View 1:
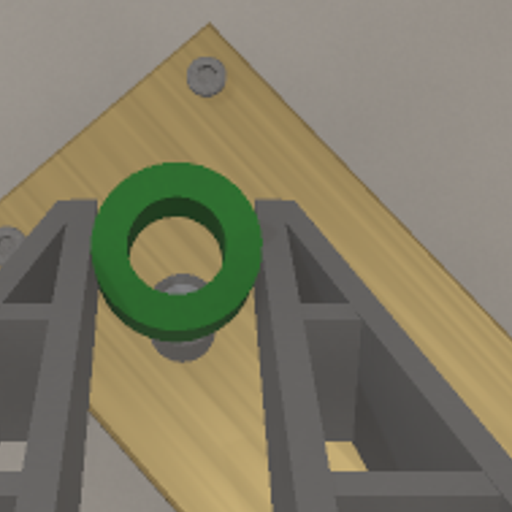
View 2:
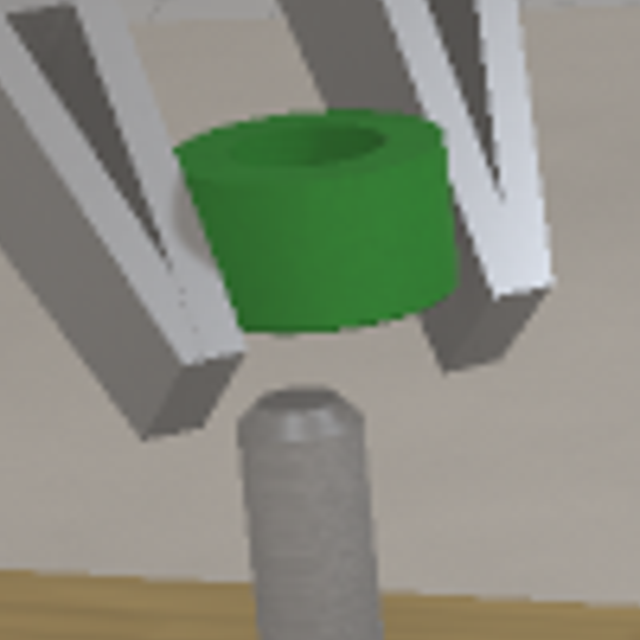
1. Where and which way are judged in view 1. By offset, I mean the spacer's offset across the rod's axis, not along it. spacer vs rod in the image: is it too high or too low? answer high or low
high
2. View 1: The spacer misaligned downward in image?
No
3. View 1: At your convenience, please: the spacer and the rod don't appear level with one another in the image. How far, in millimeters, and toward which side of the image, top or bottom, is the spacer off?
Toward the top, 3.6 mm
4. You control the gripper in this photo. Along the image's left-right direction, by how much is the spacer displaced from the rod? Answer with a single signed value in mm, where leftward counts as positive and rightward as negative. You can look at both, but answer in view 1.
+0.8 mm
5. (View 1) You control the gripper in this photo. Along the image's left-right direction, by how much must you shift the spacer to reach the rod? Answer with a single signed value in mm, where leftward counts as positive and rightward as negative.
-0.8 mm
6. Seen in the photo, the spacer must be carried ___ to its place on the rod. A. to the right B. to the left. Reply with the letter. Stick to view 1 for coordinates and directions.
A
